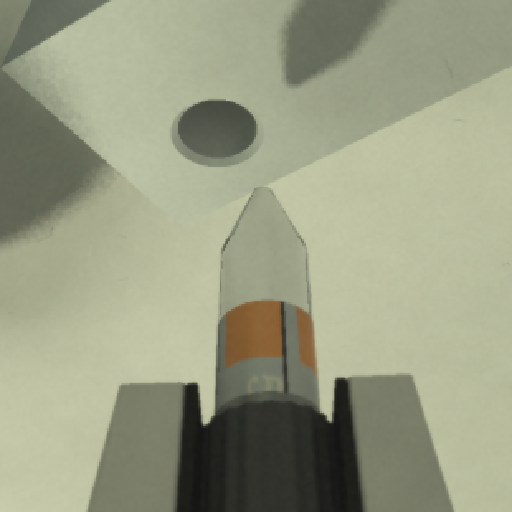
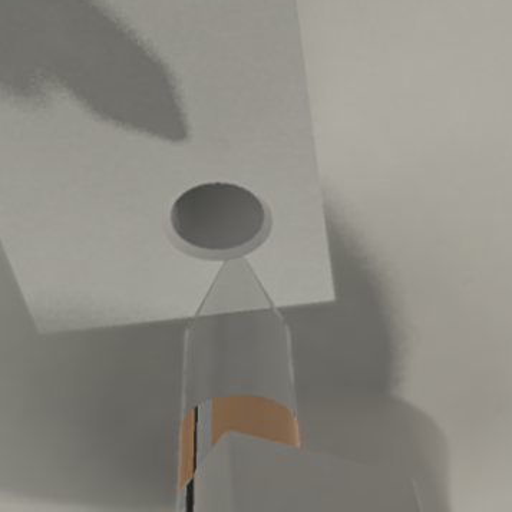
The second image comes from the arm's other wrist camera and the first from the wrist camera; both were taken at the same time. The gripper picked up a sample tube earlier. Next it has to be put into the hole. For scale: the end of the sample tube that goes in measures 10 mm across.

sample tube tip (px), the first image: (262, 193)
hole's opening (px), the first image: (217, 134)
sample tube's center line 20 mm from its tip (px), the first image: (266, 347)
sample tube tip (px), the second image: (236, 263)
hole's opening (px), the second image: (217, 222)
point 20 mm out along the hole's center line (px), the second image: (216, 376)
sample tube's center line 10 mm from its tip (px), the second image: (237, 348)
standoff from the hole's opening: 1.12 cm
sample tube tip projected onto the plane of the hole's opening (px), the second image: (234, 186)
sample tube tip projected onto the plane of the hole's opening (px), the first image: (261, 129)
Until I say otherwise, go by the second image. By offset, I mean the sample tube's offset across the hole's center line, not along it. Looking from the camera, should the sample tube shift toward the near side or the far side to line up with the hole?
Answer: Far side
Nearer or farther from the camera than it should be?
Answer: nearer
